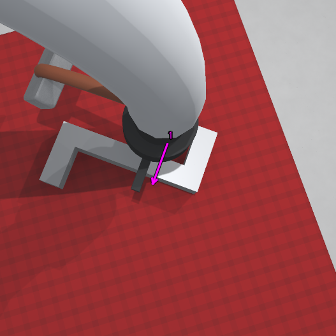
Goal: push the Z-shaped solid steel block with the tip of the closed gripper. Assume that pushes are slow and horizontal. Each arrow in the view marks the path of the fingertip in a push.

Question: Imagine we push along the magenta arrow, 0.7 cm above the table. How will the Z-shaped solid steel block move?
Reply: It slides, and turns clockwise by about 20° (seen from above).
